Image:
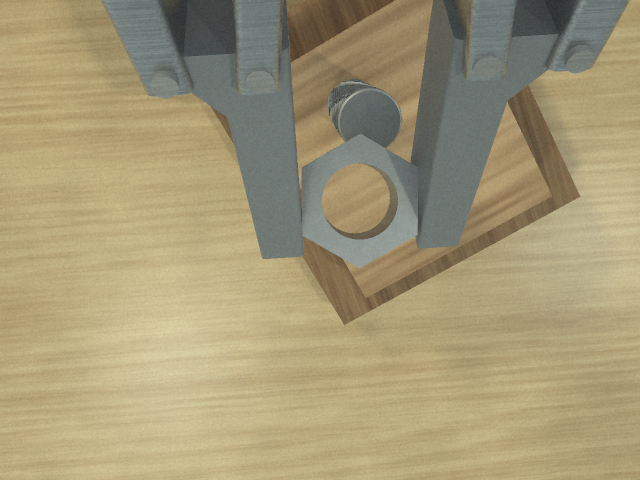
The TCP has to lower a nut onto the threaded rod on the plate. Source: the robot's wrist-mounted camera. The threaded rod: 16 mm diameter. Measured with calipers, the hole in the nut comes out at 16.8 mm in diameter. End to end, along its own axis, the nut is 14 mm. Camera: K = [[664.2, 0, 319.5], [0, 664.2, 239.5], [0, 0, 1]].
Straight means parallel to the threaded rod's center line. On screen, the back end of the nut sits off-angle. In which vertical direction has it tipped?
Up

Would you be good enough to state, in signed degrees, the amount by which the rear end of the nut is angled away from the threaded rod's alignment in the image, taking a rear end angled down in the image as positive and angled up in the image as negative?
-9°

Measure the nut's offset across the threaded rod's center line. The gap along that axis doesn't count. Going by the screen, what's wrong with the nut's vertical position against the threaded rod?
It's low

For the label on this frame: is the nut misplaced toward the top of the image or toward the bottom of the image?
Bottom

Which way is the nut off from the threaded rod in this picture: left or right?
left
